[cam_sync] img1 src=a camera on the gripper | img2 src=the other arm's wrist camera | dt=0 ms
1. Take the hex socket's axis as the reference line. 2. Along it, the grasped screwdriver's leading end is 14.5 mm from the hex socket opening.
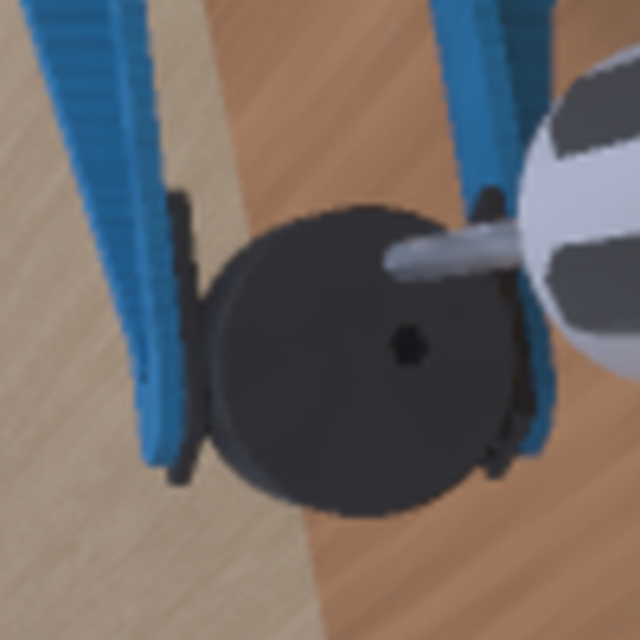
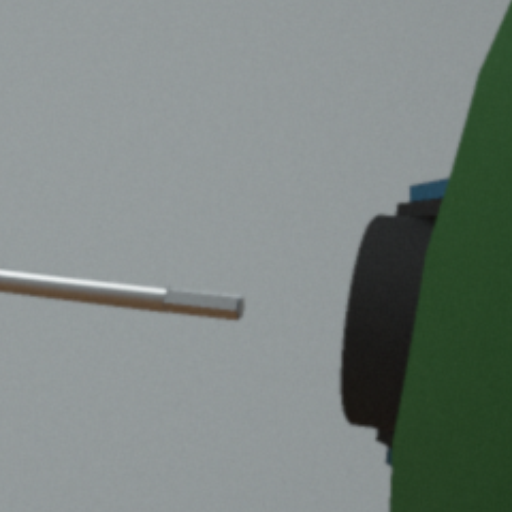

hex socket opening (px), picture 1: [411, 345]
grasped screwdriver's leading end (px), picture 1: [402, 261]
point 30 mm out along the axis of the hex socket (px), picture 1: [491, 343]
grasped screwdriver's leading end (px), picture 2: [241, 308]
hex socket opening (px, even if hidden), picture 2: [359, 349]
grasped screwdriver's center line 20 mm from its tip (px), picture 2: [98, 291]
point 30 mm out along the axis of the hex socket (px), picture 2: [146, 321]
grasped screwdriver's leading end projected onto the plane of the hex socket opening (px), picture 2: [352, 321]
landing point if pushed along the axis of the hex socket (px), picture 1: [368, 266]

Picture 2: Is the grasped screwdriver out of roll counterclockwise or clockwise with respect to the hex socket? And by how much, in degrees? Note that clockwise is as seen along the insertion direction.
Can't tell exactly from this view: somewhere between 9° clockwise and 28° counterclockwise. I'd look again from closer, or from another side.

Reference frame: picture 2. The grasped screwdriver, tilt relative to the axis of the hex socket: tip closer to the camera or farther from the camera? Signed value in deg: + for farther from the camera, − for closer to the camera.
0

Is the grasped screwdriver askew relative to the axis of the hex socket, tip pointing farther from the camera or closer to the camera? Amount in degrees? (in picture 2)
0°

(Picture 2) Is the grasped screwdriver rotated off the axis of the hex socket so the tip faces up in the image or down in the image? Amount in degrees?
1° up

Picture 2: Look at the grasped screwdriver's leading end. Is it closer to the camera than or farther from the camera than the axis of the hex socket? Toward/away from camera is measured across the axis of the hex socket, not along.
closer

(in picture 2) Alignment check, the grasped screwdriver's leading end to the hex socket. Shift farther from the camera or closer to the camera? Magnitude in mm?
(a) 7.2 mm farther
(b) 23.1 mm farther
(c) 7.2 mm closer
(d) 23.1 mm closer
a

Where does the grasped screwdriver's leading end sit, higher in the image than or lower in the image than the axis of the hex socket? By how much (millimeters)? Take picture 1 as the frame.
7.0 mm higher
